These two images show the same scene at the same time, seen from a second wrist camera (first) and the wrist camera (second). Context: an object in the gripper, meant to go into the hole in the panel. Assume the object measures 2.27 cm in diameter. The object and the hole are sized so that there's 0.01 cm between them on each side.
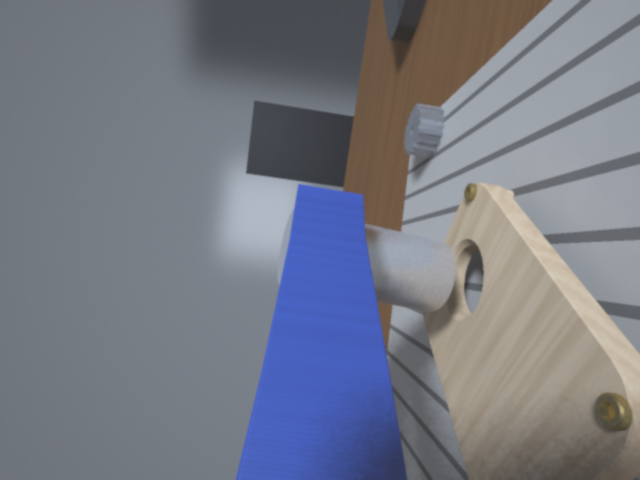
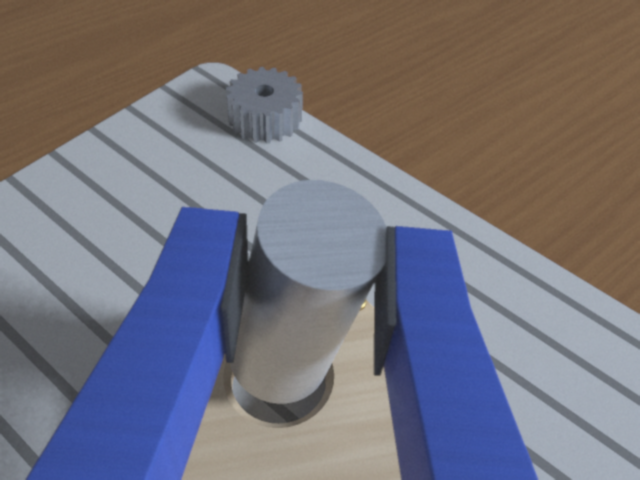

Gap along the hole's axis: 9.5 mm
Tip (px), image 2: (278, 355)
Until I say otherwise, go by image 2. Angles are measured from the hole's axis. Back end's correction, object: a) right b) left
b
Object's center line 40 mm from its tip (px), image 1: (315, 251)
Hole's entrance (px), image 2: (279, 374)
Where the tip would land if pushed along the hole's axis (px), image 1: (462, 279)
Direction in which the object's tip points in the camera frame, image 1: [0.95, 0.20, 0.24]
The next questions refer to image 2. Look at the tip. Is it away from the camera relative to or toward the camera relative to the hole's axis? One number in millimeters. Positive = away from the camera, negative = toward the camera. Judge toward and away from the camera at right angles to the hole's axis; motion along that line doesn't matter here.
0.0
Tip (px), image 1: (434, 276)
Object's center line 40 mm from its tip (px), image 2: (314, 259)
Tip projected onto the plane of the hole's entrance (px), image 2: (279, 374)
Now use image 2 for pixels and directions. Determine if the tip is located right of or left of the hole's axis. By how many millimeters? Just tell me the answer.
0.0 mm
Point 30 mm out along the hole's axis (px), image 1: (371, 268)
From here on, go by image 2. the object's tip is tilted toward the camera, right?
no
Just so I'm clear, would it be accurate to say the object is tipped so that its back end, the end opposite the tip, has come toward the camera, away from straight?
Yes
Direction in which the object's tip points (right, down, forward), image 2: [-0.21, 0.57, 0.79]
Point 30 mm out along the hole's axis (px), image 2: (278, 306)
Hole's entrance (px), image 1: (462, 279)
